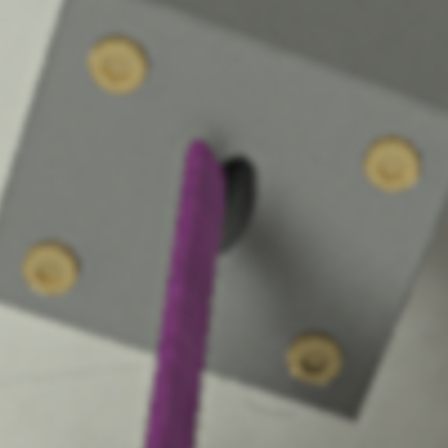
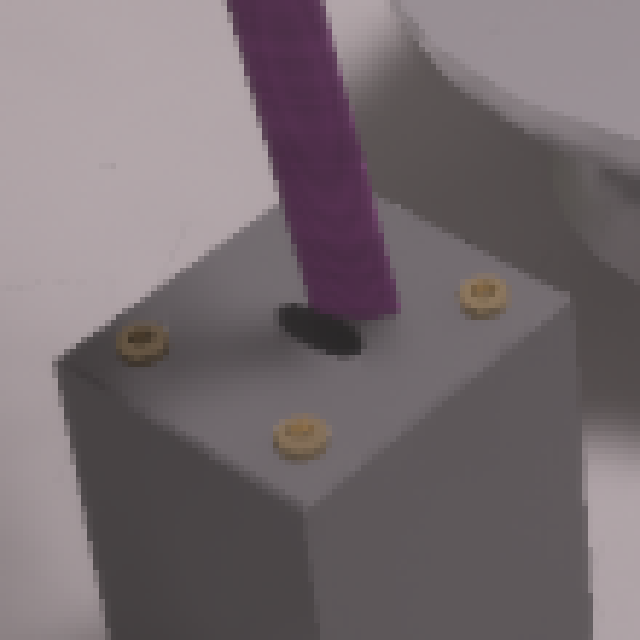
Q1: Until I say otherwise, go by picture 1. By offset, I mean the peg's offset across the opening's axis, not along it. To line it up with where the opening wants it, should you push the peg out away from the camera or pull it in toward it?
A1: Push out
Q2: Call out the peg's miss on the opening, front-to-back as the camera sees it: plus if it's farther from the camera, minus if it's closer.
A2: -2.6 mm
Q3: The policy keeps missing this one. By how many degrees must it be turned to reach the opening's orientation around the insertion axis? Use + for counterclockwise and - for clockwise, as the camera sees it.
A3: -23°
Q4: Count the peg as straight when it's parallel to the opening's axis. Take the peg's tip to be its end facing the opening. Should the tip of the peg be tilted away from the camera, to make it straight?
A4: Yes
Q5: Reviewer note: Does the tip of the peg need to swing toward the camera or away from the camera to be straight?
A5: The tip needs to swing 4° away from the camera.
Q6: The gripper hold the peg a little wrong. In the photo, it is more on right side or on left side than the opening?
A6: Left side
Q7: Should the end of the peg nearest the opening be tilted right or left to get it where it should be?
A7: right
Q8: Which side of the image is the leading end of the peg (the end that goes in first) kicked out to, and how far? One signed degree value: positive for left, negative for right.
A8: 4°
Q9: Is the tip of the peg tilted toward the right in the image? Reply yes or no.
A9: no
